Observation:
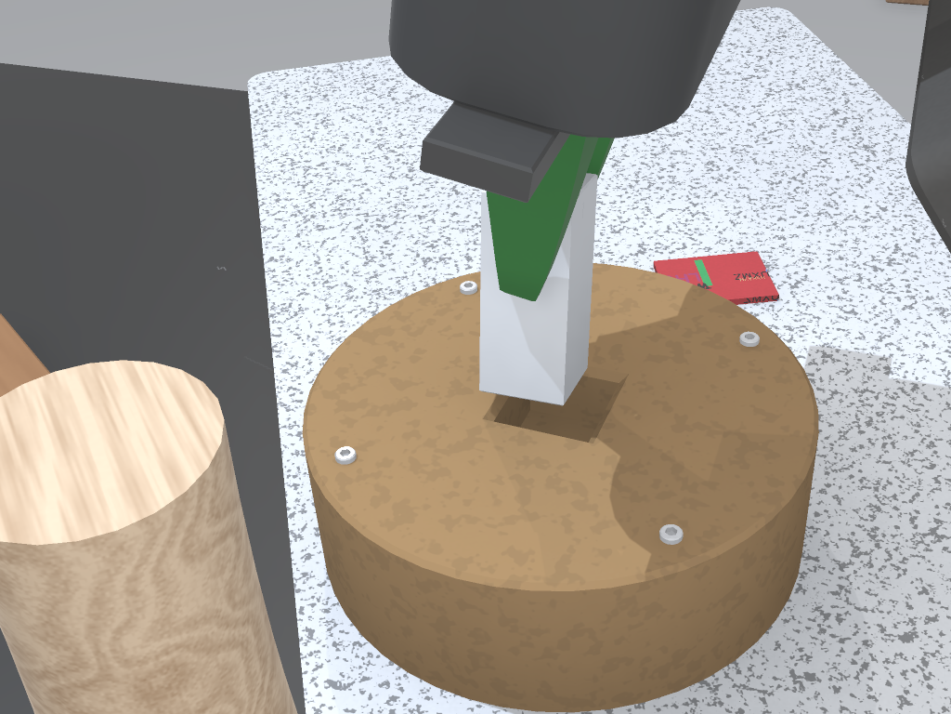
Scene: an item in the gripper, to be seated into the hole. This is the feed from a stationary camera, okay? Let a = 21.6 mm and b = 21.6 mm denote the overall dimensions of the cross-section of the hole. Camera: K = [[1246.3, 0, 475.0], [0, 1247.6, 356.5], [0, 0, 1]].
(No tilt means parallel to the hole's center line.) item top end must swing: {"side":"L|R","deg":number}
{"side":"L","deg":3}
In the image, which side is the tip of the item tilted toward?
Left
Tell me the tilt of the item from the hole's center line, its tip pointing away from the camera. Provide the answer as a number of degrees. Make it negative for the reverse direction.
-11
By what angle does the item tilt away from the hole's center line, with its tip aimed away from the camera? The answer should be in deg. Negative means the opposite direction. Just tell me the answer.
-11
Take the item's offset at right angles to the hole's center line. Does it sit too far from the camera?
Yes.
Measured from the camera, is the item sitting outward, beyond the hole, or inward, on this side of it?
Outward
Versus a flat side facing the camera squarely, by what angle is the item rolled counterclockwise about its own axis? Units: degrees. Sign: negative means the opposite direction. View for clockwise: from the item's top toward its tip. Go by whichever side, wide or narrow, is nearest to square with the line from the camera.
-17
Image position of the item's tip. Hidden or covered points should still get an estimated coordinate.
(534, 380)
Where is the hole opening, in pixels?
(556, 396)
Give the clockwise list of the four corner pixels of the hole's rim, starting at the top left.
(528, 358), (619, 377), (588, 436), (492, 415)
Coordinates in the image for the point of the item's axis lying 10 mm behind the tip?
(535, 339)
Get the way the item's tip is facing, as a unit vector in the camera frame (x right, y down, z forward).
[-0.01, 0.90, 0.44]
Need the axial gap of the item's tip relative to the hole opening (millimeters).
3.1
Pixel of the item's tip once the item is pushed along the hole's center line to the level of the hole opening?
(534, 391)
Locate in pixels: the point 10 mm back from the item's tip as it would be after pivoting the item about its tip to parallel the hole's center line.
(532, 343)
